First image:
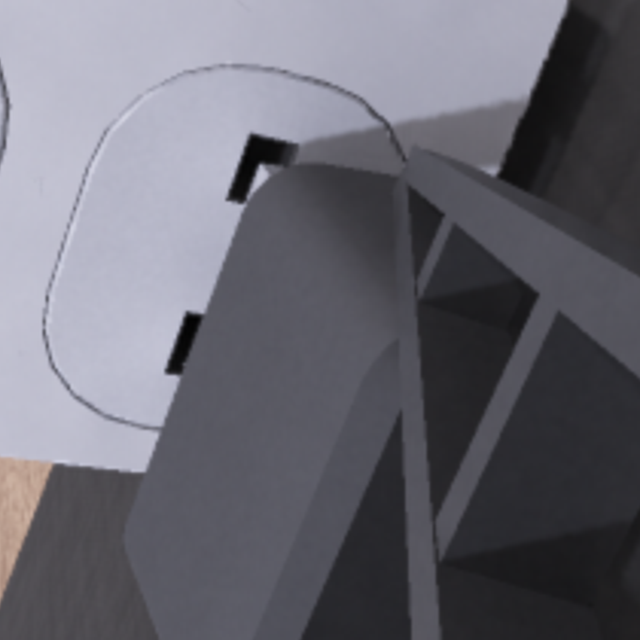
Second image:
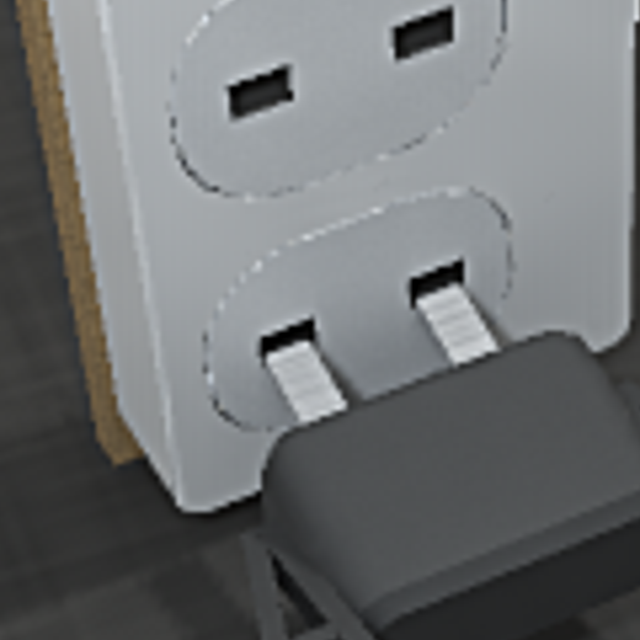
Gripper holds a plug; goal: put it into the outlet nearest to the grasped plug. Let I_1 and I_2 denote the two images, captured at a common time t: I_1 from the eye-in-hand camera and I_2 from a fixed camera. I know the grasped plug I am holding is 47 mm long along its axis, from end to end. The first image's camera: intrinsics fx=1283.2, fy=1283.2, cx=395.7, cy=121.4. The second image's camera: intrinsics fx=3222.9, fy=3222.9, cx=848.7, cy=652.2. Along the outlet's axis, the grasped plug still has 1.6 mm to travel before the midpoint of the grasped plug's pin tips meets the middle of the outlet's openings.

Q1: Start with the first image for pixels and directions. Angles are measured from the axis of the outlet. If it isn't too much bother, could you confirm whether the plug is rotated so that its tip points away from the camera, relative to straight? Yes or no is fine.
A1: No
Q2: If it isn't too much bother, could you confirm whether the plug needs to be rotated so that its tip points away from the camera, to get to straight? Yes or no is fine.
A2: Yes
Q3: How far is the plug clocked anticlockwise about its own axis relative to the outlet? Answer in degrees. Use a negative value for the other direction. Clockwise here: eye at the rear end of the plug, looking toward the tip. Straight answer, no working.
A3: 0
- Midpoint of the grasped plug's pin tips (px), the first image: [232, 277]
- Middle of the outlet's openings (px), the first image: [230, 261]
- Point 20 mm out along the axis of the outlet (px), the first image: [270, 360]
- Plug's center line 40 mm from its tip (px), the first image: [390, 529]
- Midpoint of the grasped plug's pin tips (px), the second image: [360, 325]
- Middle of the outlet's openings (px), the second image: [362, 313]
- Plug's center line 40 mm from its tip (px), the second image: [498, 561]
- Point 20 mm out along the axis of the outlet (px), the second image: [433, 412]
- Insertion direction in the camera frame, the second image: [-0.53, -0.70, 0.48]
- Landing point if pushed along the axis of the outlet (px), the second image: [355, 317]
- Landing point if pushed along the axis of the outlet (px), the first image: [229, 270]
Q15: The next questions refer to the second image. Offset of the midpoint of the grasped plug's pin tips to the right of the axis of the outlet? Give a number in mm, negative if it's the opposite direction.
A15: -1.1
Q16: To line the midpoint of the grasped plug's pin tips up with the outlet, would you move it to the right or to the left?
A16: Right
